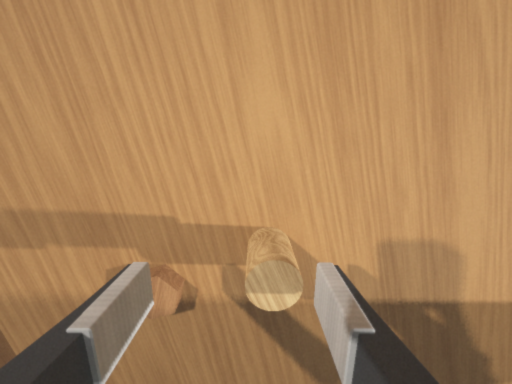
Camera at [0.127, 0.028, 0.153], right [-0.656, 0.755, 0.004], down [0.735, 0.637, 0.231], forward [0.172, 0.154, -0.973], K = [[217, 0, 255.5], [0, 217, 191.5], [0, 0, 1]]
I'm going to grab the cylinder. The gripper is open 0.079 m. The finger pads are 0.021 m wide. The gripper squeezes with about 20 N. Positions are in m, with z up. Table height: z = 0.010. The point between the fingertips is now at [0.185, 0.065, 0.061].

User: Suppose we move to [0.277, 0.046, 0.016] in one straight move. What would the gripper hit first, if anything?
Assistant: The cylinder

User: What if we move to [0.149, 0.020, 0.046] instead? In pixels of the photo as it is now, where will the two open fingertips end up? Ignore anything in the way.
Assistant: [133, 162] and [293, 163]

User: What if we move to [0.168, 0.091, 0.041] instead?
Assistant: [222, 267] and [358, 267]

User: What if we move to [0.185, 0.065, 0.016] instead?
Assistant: [182, 241] and [297, 242]

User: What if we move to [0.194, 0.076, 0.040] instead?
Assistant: [175, 280] and [308, 281]

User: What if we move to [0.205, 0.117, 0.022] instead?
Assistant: [223, 308] and [334, 308]

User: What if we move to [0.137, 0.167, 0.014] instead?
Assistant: [336, 278] and [444, 278]

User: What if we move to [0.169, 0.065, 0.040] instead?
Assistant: [185, 240] and [324, 241]
